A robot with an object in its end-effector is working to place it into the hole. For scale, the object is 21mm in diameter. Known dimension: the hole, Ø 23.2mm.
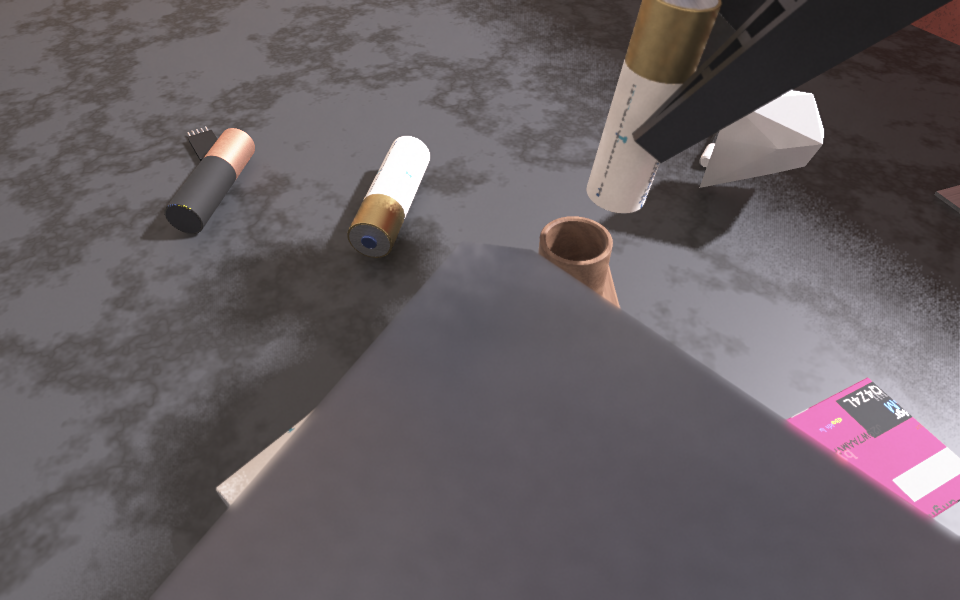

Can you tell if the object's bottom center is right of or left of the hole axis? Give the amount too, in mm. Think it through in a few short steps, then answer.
Bottom at (615, 195), hole at (576, 238)
Gap along the axis ≈ 21.4 mm
Pushed straight in, it lands at (606, 239)
Its miss has a component of 30.3 px right
Scale that way ≈ 2.65 px/mm
Offset = 30.3 / 2.65 = 11.4 mm
Answer: Right, 11.4 mm

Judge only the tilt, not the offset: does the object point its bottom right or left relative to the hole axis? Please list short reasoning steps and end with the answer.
Bottom at (615, 195)
50 mm back along its center line: (660, 62)
If it were straight, that would be at (640, 60)
The difference has a component of 20.0 px right
At about 3.42 px/mm, that's 20.0 / 3.42 = 5.8 mm
Its top leans asin(5.8 / 50) = 7° that way, so its bottom points left
Answer: Left
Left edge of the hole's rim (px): (546, 234)
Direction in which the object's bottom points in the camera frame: [-0.11, 0.67, 0.73]
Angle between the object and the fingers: 33°
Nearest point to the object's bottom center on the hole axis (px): (582, 194)
